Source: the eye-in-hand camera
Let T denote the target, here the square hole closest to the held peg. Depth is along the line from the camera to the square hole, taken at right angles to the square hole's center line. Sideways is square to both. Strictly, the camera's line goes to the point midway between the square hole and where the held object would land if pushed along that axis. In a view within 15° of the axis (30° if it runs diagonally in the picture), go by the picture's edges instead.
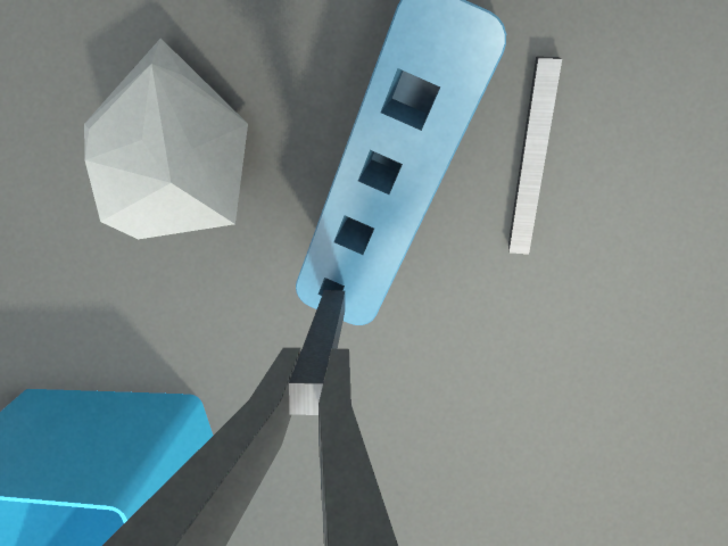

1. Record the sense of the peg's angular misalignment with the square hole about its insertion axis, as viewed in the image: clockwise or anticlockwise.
anticlockwise

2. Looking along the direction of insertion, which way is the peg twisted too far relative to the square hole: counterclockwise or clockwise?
counterclockwise

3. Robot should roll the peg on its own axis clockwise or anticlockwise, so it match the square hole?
clockwise

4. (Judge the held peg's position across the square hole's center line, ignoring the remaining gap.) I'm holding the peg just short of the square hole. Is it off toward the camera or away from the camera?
It's off away from the camera.

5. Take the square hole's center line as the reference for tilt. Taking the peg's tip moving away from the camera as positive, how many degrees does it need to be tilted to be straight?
-16°

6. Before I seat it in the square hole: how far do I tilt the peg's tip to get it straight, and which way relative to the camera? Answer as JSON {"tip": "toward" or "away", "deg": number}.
{"tip": "toward", "deg": 16}

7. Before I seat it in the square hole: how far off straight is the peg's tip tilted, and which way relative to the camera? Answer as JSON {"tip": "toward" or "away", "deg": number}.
{"tip": "away", "deg": 16}

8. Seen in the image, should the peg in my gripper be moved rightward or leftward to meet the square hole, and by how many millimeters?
Leftward, 2.7 mm

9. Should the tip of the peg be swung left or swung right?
It should be swung right.

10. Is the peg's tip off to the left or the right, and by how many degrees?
The left, 3°

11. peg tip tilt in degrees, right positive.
-3
